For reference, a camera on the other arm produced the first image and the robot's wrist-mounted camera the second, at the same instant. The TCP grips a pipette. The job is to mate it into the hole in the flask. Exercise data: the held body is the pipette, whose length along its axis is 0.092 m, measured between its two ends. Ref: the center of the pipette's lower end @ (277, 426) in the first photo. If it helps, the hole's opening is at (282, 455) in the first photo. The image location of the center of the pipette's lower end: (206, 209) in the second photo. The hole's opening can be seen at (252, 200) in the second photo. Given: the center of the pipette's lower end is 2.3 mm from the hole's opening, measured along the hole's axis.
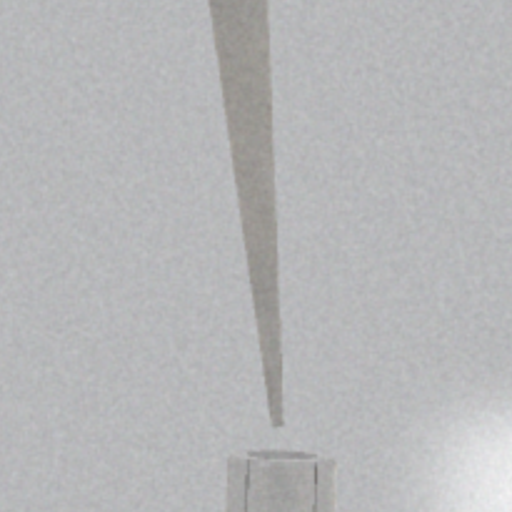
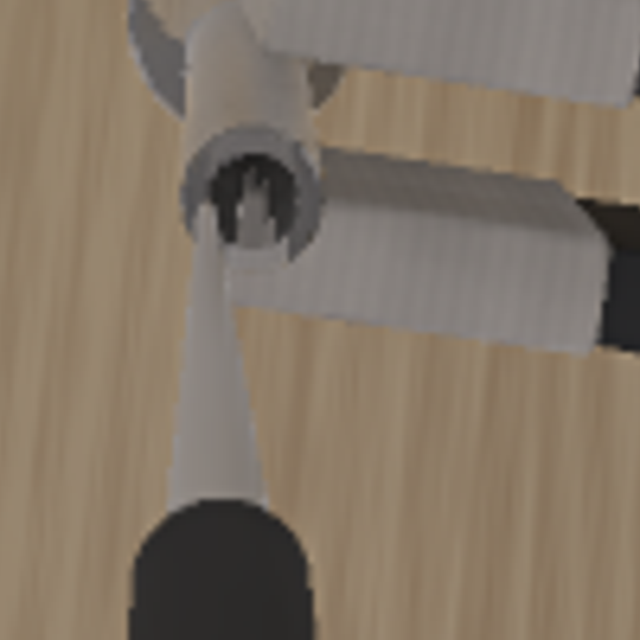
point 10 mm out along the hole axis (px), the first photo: (285, 345)
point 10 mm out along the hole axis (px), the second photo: (254, 243)
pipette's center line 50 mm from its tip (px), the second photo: (222, 636)
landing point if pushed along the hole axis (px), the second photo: (206, 200)
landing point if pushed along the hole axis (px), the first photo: (277, 450)
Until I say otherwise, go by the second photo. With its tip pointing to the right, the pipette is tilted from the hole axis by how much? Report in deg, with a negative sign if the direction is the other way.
-1
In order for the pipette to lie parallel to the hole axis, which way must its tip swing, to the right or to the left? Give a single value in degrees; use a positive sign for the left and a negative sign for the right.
-1
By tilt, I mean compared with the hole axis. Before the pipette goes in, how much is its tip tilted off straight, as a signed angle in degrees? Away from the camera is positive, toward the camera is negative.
-7°
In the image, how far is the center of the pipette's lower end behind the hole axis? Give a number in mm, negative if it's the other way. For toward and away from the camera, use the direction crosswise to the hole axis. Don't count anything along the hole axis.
-0.1
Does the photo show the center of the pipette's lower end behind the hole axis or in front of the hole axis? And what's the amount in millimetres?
in front, 0.1 mm
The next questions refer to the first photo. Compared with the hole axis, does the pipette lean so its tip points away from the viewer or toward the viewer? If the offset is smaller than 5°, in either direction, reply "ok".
ok
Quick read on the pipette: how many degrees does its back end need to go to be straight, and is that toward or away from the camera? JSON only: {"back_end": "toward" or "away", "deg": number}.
{"back_end": "away", "deg": 3}
